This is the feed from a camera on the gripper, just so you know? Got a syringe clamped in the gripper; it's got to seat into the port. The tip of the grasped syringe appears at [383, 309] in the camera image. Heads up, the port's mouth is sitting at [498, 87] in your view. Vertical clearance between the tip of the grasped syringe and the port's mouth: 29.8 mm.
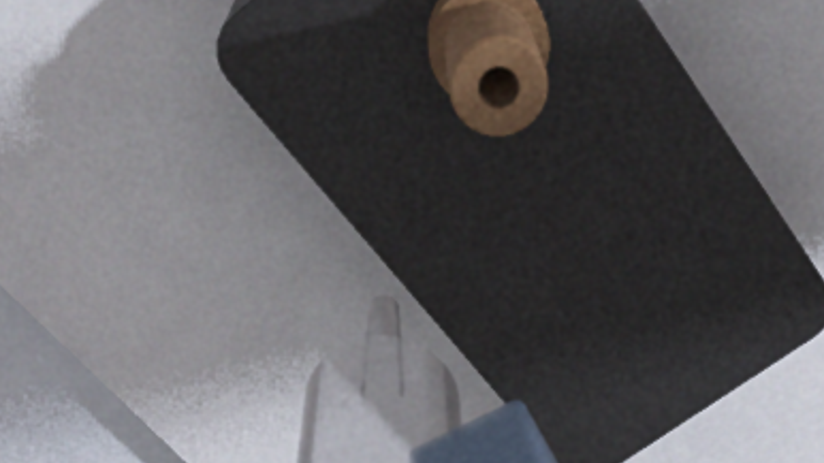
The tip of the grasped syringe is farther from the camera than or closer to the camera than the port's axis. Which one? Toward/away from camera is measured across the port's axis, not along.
farther
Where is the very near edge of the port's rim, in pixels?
[497, 66]
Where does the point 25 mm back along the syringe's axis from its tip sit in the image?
[381, 428]
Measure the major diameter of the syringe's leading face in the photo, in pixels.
31 px
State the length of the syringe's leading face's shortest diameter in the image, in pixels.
28 px
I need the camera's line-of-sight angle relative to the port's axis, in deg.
15°
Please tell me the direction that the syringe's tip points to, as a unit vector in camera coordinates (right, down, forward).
[-0.04, -0.54, 0.84]
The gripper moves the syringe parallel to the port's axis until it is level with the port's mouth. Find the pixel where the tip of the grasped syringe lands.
[385, 207]
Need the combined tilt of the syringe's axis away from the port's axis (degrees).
0°
